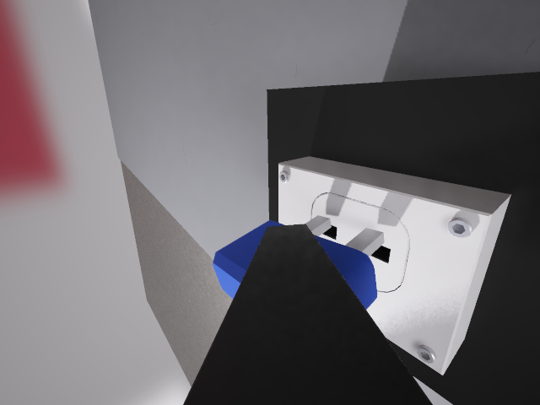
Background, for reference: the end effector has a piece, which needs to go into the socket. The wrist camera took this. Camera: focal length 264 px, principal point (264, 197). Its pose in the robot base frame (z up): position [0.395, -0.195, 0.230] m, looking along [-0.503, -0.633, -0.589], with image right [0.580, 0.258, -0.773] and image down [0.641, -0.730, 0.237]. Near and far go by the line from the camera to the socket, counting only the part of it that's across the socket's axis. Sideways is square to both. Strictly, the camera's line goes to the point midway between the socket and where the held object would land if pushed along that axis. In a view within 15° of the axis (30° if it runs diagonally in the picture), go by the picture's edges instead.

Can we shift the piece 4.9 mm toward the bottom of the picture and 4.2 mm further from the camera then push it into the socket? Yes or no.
No. Tilt the piece's rear end 7.2° toward the top of the picture and 7.5° nearer to the camera, pivoting on its tip. Turn it 7.1° clockwise, as seen from its rear end. Then make that move, and slide it straight in.
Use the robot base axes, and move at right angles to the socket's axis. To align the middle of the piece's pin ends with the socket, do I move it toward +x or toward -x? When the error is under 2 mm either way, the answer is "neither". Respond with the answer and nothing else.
+x
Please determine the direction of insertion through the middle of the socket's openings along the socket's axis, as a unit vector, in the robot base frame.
[0.00, 0.00, -1.00]
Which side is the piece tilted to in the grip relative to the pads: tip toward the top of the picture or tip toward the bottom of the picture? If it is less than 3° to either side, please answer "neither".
Up
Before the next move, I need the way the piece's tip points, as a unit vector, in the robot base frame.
[-0.08, 0.16, -0.98]
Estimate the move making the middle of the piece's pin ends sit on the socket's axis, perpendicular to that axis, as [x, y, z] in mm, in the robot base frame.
[3.2, -5.6, 0.0]
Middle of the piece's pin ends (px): (348, 226)
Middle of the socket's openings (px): (351, 240)
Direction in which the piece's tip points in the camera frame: [0.76, -0.40, 0.51]
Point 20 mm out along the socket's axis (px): (317, 259)
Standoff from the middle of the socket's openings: 2.4 mm
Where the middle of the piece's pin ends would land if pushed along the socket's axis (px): (352, 224)
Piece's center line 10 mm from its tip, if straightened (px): (331, 235)
